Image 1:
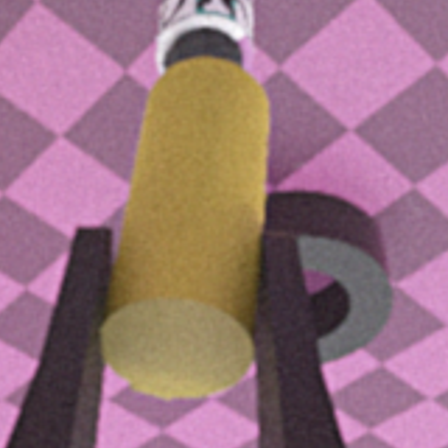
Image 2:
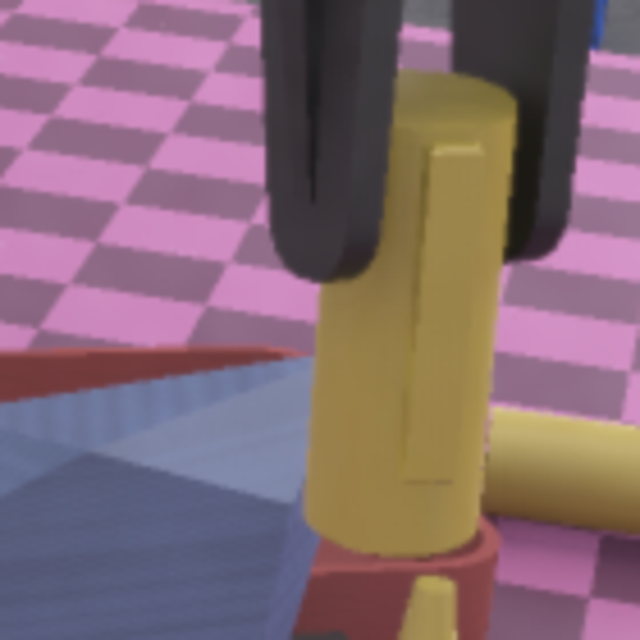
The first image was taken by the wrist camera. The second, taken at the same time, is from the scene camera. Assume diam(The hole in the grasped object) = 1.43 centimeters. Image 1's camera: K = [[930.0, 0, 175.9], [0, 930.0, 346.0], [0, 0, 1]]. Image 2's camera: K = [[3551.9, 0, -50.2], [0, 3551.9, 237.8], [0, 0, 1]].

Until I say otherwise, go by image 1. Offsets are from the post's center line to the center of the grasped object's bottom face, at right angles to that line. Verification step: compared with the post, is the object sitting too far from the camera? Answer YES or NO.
NO
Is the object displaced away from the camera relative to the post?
No
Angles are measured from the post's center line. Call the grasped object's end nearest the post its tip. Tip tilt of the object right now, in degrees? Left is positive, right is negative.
-4°
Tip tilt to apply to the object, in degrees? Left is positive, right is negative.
+4°
